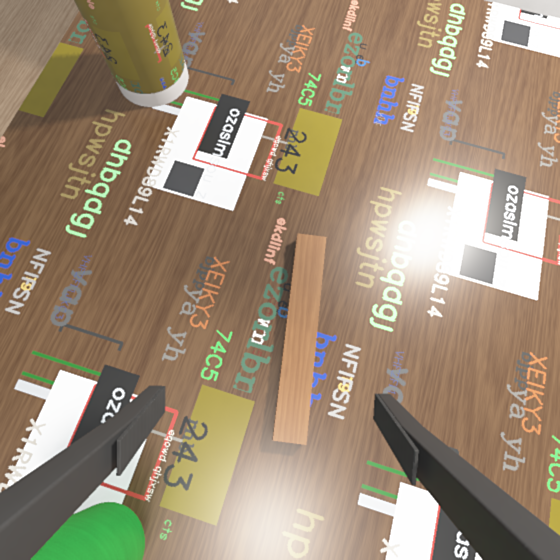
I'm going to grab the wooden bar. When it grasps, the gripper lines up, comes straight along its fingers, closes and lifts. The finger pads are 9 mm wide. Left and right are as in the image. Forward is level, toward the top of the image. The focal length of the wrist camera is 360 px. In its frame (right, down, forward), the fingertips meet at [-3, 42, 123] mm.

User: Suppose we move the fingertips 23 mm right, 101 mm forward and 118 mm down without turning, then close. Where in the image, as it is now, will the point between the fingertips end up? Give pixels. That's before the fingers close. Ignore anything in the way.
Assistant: [302, 248]

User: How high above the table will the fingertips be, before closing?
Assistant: 25 mm

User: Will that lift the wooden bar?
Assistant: No
